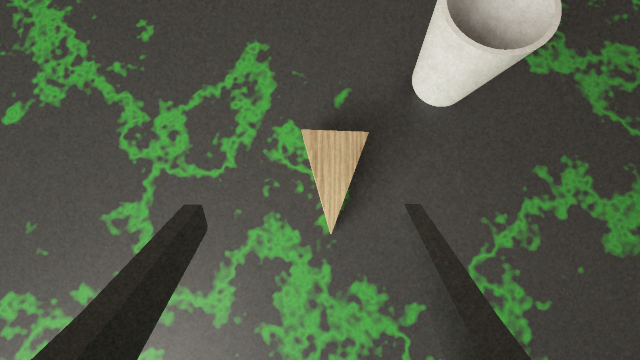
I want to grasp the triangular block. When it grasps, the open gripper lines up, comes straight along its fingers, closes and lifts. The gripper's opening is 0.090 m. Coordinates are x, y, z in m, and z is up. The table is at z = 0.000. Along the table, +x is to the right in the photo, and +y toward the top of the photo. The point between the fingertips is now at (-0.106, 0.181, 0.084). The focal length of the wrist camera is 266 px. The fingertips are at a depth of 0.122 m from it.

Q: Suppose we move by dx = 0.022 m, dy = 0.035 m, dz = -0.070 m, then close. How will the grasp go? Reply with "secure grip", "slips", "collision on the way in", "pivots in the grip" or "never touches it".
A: secure grip
